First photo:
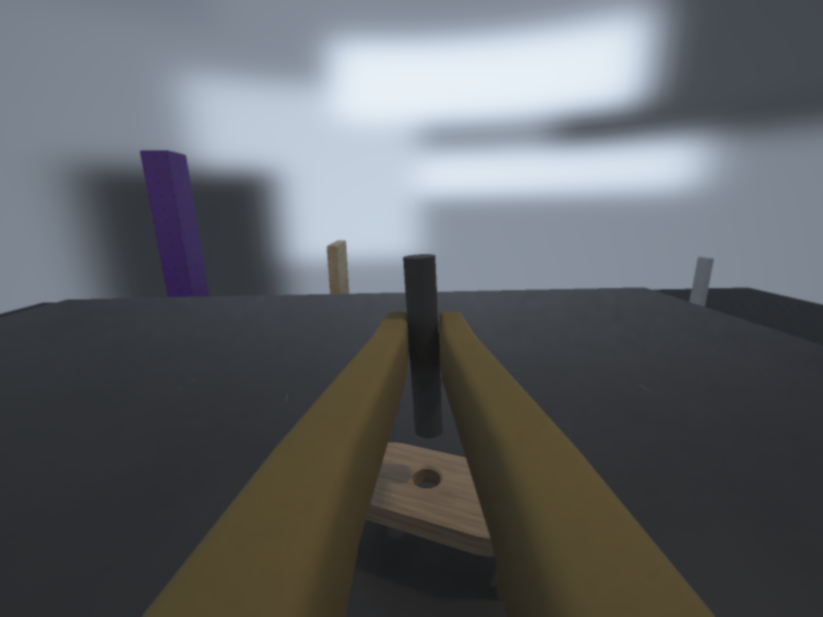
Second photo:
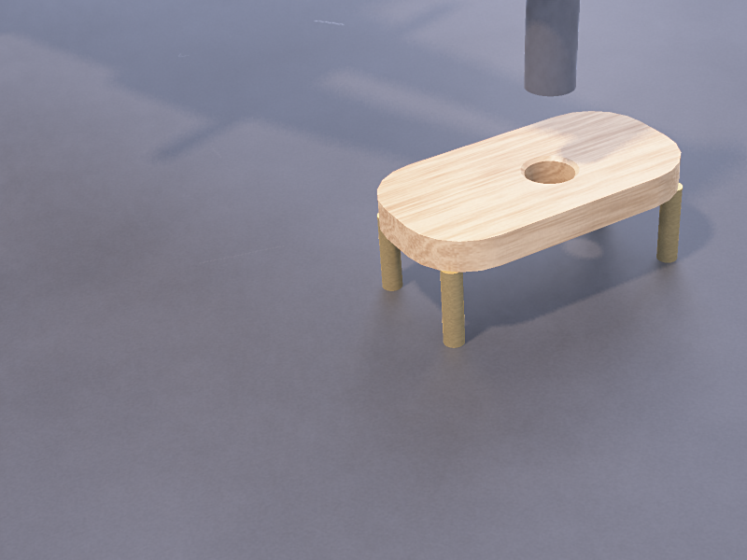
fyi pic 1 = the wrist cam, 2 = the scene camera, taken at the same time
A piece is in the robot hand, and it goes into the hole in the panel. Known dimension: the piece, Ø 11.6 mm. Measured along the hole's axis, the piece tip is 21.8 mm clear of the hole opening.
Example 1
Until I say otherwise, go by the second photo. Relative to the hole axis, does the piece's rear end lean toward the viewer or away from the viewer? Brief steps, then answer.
If it were straight, the piece would be seen about 65° from end-on
It's seen about 67° from end-on
Its rear end leans 67 - 65 = 2° away from the viewer, so its tip points toward the viewer
So: away
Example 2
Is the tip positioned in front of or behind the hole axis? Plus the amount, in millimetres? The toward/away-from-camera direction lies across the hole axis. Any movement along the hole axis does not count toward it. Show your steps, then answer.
The second photo: tip at [549, 86], hole at [549, 169]
The first photo: tip at [428, 429], hole at [426, 476]
Let g be the gap along the axis, d the offset away from the second photo's camera, and s the offset to the right in the second photo
s ≈ -0.2 mm
In the second photo it looks 18.6 mm out along the axis: 0.88 g + 0.48 d = 18.6
In the first photo it looks 1.0 mm across the axis (right is positive): -0.82 d - 0.57 s = 1.0
Solving: g = 21.7 mm, d = -1.1 mm
So: 1.1 mm in front
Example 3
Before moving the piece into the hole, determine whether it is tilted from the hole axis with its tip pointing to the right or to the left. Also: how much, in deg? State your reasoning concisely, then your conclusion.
Tip at [549, 86]
10 mm back along its center line: [551, 43]
If it were straight, that would be at [550, 44]
The difference has a component of 1.2 px to the right
At about 4.61 px/mm, that's 1.2 / 4.61 = 0.3 mm
Its rear end leans asin(0.3 / 10) = 2° that way, so its tip points to the left
So: 2 degrees left
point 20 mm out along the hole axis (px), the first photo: [426, 434]
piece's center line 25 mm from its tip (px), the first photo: [425, 372]
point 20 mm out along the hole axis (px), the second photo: [550, 91]
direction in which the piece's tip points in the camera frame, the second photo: [0.04, 0.85, 0.52]
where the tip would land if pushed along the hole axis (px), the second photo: [548, 171]
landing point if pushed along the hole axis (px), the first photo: [429, 475]
